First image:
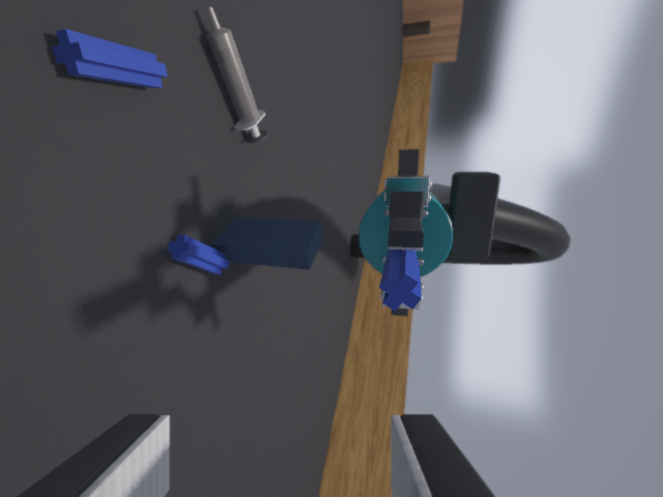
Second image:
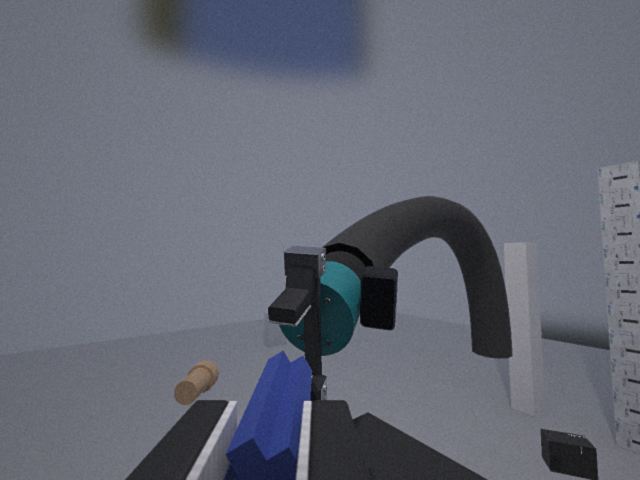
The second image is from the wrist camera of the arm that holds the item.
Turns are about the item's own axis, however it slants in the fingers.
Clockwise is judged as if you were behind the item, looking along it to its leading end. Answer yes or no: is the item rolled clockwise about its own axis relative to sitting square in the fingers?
No

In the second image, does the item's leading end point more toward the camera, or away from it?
Away

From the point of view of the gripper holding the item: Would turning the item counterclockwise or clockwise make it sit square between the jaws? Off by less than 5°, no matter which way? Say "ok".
Clockwise

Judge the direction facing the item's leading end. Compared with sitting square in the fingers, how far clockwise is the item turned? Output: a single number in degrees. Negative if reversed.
30.8

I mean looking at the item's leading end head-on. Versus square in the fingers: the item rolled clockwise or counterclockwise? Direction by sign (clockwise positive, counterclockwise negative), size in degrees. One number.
30.8
